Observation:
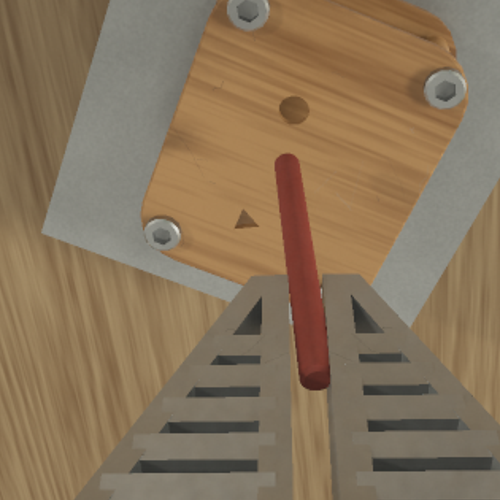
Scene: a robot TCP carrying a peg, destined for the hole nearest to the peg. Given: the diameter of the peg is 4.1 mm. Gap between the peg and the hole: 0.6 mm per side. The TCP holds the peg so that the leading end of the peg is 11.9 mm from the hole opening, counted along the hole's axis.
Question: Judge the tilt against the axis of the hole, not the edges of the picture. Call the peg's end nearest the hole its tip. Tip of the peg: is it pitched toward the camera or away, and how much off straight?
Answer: Toward, 3°

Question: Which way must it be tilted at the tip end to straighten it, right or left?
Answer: right

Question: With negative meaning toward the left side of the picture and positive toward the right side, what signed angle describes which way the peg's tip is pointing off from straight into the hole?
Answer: -7°

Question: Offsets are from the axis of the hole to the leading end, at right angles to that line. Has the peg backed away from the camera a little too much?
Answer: Yes
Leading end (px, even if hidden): [286, 162]
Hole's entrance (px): [293, 110]
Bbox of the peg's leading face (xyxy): [277, 154, 295, 170]
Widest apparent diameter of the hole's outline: 31 px
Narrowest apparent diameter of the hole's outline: 29 px
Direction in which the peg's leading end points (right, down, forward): [-0.03, -0.58, 0.82]
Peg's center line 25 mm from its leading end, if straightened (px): [277, 240]
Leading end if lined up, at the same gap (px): [290, 139]
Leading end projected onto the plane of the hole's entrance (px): [290, 133]
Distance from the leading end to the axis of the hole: 0.42 cm
